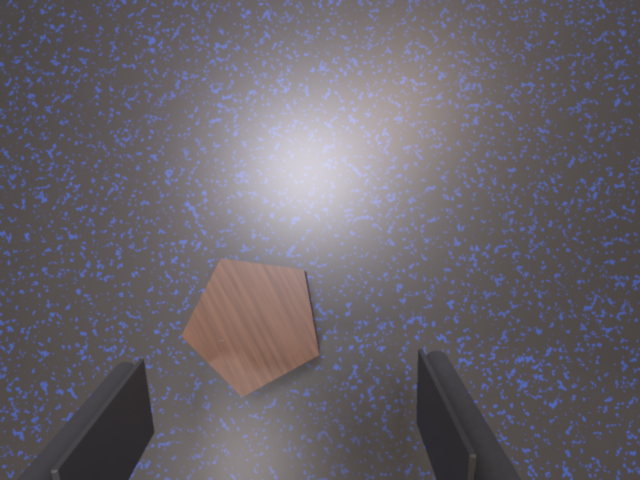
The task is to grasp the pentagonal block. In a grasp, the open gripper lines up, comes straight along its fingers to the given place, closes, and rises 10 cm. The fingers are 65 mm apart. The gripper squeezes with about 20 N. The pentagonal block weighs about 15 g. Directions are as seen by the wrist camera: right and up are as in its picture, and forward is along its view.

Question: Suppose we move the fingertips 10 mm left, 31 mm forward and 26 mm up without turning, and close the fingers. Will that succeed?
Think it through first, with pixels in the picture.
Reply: Open fingertips: [157, 277] and [362, 270]
Their height above the table: 20 mm
Way in: clear.
The fingers overlap it by 4 mm from their tips.
Width at the pads: 35 mm
Once gripped, the pads press on it about 20° from head-on.
Weight: about 15 g
Center of mass: [258, 320]
The pads can hold that.
Answer: Yes.
